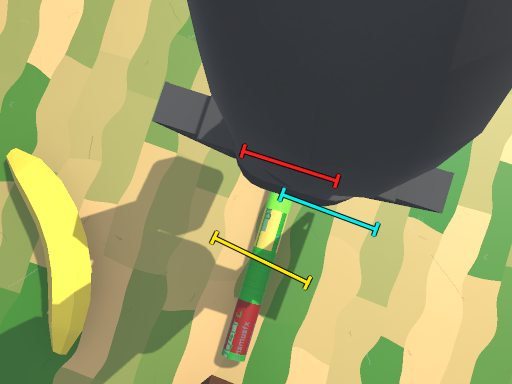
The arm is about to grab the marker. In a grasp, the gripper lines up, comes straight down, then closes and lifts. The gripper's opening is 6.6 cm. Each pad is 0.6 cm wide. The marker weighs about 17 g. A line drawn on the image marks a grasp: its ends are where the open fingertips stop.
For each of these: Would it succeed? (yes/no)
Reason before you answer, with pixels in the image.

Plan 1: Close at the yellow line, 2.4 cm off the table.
Open fingertips: [214, 237] and [307, 282]
Way in: clear.
Between the pads: nothing. They close 0.8 cm short of it.
Answer: no
